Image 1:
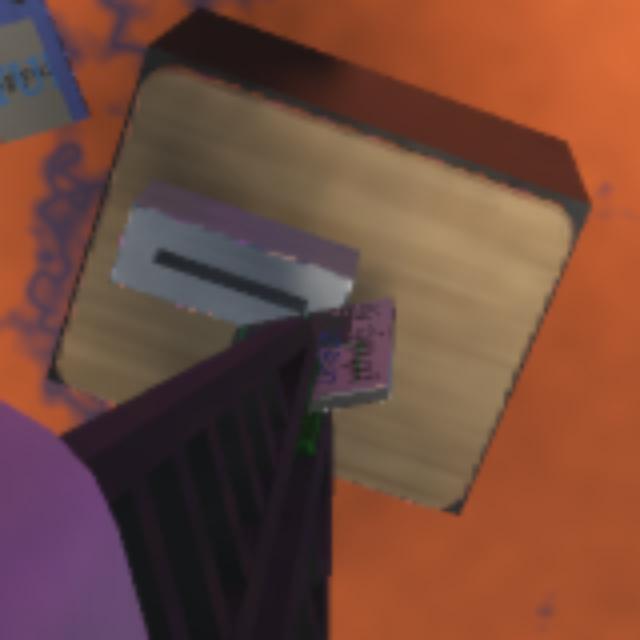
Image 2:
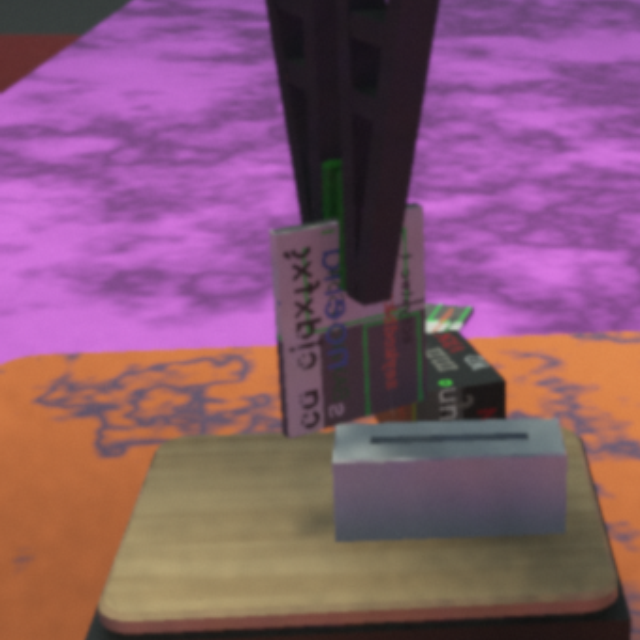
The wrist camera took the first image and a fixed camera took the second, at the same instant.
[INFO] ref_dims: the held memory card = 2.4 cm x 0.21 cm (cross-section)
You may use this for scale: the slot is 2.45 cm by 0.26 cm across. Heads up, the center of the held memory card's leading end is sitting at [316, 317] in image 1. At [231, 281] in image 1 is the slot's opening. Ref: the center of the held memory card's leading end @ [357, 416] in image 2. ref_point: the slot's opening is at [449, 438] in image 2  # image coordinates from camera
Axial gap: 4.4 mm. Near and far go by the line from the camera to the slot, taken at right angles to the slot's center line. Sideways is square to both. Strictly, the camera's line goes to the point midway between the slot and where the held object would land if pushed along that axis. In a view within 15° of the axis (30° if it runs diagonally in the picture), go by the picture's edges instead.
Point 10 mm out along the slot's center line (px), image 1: [219, 305]
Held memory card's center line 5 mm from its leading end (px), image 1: [313, 329]
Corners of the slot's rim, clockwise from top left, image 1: [157, 247], [309, 299], [303, 314], [152, 262]
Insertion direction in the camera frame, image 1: [0.00, -0.29, 0.96]
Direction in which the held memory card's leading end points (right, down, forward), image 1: [-0.01, -0.27, 0.96]
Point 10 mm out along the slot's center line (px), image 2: [449, 378]
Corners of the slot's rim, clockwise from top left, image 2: [370, 437], [527, 432], [528, 439], [370, 444]
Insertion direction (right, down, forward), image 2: [-0.03, 0.94, 0.34]
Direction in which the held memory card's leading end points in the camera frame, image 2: [-0.02, 0.93, 0.36]
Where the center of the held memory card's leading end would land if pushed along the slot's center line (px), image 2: [358, 443]
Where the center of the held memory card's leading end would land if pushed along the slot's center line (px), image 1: [319, 306]
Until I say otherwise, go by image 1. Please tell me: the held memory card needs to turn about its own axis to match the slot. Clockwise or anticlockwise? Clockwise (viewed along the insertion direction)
Clockwise
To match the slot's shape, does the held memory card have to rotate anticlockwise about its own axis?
No
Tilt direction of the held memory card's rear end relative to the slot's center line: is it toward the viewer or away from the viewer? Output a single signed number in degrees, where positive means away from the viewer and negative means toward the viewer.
-1
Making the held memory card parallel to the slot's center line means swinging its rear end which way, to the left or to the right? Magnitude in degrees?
Left, 1 degree
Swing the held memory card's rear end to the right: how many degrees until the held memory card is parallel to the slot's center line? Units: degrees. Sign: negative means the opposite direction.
-1
